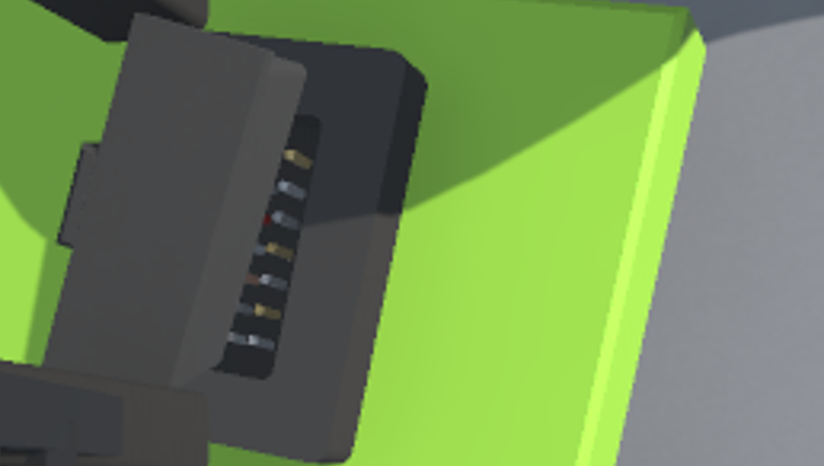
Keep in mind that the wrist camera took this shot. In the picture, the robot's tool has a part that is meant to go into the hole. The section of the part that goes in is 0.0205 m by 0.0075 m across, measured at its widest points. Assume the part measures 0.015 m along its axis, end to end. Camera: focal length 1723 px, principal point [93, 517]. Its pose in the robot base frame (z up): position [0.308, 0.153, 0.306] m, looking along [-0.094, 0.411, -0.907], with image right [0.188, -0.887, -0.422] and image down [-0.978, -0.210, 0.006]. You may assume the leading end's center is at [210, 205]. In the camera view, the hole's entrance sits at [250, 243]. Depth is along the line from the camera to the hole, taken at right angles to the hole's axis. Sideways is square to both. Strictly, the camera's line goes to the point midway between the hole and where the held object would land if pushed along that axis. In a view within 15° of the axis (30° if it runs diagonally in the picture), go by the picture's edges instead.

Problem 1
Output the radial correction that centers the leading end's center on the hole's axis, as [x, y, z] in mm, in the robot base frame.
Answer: [-0.1, 5.5, 0.0]
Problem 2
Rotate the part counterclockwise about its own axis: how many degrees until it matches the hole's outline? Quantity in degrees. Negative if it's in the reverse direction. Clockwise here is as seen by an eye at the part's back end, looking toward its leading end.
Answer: 9
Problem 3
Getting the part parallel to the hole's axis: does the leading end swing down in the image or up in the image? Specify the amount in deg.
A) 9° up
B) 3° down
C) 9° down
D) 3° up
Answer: C
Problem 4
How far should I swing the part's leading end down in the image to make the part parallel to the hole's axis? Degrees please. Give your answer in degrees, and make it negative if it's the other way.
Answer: 9
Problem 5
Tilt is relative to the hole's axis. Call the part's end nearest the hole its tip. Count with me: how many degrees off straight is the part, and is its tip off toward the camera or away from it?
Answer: 11 degrees, away from the camera.
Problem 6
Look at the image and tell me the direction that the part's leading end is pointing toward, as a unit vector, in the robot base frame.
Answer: [0.20, 0.15, -0.97]
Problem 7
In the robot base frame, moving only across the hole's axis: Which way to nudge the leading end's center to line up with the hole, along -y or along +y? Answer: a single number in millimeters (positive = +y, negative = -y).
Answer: 5.5
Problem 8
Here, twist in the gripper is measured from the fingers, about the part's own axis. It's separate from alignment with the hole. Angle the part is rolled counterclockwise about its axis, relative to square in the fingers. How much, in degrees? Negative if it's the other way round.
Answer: -20
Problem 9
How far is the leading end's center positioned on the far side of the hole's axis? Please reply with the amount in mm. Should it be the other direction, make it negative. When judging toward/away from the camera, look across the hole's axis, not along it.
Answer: -5.4
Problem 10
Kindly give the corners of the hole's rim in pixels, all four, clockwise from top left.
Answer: [230, 105], [324, 117], [270, 381], [179, 364]
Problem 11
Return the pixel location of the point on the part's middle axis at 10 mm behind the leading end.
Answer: [169, 215]
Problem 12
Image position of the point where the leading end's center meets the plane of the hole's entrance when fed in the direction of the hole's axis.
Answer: [316, 251]
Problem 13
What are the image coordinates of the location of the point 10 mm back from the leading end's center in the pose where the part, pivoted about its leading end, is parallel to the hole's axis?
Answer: [151, 179]
